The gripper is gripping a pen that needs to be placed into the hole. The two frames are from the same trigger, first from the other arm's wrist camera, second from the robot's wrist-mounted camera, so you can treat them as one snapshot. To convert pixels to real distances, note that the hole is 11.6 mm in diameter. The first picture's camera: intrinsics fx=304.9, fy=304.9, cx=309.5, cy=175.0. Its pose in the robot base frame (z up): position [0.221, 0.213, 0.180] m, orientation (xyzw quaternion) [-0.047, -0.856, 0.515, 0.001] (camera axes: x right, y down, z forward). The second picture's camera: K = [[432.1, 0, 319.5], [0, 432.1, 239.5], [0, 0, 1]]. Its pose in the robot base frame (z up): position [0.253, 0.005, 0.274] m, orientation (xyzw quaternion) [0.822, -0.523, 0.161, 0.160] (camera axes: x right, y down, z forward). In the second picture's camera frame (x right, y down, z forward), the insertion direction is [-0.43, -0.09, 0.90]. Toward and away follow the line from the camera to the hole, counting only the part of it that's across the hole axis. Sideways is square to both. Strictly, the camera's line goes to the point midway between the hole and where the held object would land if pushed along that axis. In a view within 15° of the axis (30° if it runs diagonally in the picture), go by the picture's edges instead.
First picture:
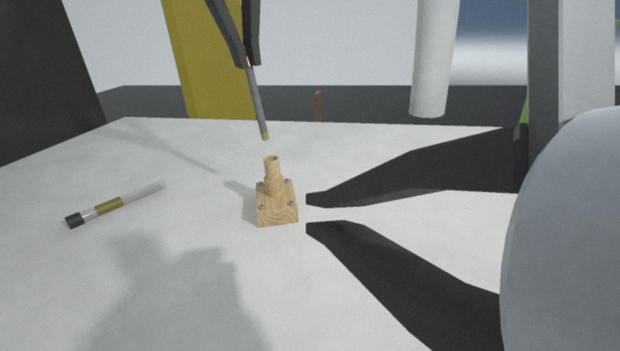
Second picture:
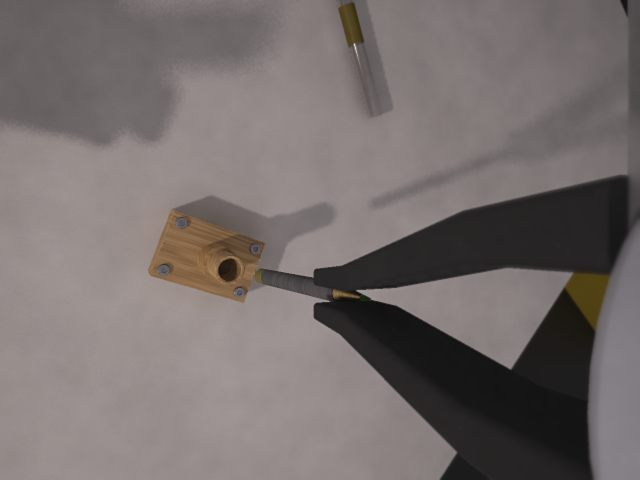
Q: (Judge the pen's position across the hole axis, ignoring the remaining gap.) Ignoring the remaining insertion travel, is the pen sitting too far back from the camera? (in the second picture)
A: Yes.

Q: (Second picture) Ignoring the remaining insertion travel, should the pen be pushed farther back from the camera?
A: No.

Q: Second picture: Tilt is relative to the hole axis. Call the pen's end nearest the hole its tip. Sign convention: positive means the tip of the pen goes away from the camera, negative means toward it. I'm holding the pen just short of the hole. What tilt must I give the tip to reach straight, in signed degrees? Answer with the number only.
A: 3

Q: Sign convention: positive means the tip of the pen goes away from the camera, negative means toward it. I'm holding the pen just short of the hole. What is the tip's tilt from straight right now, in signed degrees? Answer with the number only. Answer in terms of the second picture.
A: -3

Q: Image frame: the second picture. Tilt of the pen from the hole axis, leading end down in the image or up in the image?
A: Down

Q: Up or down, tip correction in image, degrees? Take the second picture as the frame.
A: Up 7°
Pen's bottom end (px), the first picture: (265, 139)
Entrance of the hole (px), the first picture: (271, 158)
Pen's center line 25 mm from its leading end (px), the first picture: (259, 114)
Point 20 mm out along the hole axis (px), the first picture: (268, 138)
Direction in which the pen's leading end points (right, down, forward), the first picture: [0.16, 0.90, 0.41]
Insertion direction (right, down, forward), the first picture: [0.05, 0.88, 0.47]
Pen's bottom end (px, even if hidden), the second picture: (260, 275)
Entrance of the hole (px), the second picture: (230, 270)
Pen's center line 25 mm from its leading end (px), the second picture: (283, 280)
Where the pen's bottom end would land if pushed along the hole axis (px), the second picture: (251, 270)
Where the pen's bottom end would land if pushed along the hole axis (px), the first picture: (267, 154)
